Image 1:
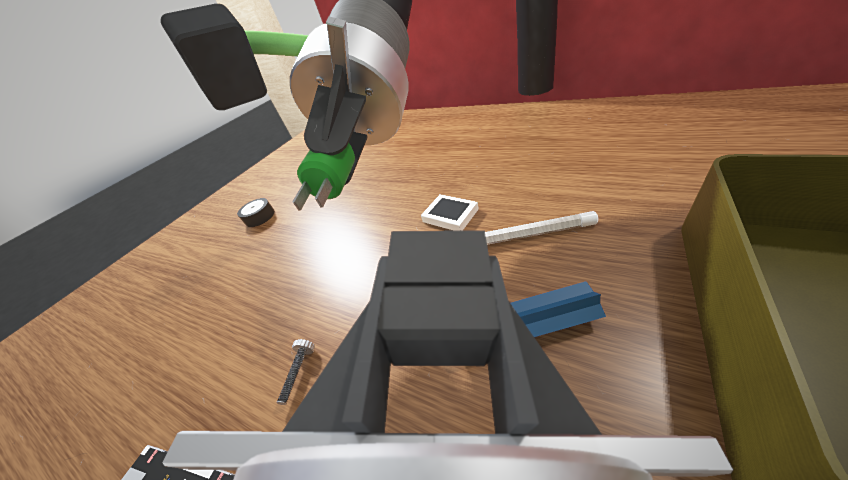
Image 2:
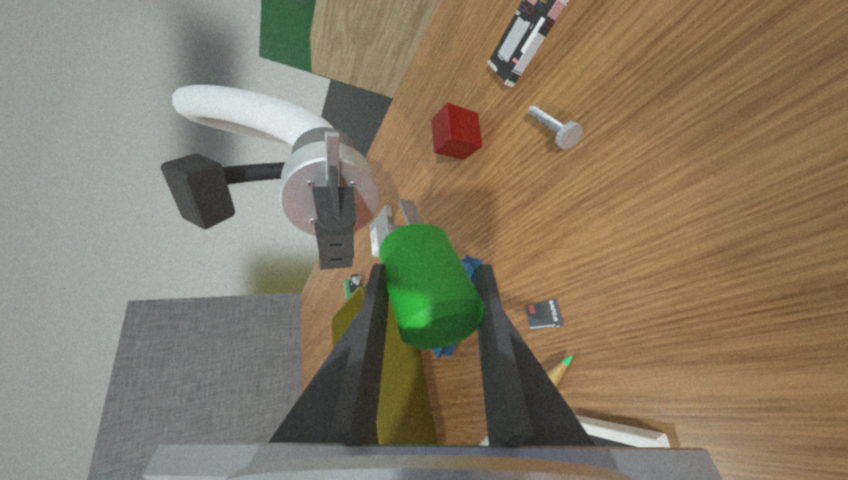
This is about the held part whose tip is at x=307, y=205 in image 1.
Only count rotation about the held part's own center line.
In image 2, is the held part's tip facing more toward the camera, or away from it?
away
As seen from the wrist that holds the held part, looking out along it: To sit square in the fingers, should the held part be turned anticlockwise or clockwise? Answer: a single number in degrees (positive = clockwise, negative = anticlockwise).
-23
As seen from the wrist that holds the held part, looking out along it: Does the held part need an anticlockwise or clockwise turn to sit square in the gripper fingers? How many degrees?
23 degrees anticlockwise
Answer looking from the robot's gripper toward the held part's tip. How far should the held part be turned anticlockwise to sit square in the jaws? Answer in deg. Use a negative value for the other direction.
23
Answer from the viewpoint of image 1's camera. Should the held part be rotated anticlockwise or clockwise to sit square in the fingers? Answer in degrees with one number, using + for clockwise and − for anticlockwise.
23
